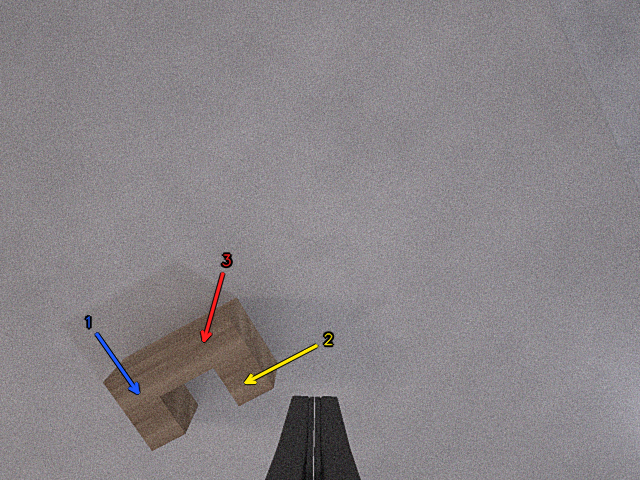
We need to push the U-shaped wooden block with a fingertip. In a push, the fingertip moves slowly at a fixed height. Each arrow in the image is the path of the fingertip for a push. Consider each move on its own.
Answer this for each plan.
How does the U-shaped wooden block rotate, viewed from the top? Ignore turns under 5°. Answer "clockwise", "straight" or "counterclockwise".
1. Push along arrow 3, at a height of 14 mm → clockwise
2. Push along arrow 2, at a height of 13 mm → clockwise
